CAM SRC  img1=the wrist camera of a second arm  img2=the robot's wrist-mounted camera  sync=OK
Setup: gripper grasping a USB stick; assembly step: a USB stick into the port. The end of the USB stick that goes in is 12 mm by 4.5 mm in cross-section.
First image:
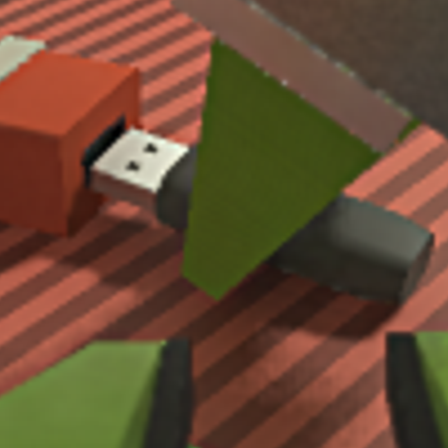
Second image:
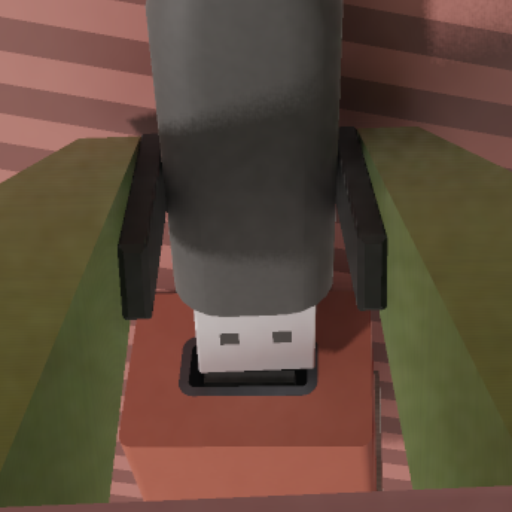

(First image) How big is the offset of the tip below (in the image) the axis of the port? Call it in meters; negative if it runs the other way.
0.0008
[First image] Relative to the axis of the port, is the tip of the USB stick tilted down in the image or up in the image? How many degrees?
Up, 7°
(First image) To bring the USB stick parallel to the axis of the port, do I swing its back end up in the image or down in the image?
Up
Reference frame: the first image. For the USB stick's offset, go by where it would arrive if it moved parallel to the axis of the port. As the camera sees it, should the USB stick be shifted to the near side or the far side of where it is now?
the far side
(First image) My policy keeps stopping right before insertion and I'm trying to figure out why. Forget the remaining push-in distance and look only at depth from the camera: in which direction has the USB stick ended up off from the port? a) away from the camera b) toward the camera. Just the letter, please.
b
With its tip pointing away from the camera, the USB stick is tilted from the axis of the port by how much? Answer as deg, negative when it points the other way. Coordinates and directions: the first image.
1
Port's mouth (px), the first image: x=104, y=151
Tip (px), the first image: x=111, y=158
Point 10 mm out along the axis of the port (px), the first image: x=162, y=163
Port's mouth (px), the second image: x=248, y=365
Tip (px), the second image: x=256, y=353
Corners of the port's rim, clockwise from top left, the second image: x=192, y=345, x=308, y=343, x=307, y=386, x=188, y=387
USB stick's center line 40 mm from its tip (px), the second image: x=246, y=57
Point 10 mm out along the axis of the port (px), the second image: x=237, y=312
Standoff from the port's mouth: 0.0017 m
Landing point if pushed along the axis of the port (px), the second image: x=258, y=362
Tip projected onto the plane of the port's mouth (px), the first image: x=102, y=156
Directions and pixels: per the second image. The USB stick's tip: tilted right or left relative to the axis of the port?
Left
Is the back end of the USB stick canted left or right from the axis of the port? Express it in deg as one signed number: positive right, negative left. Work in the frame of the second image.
6
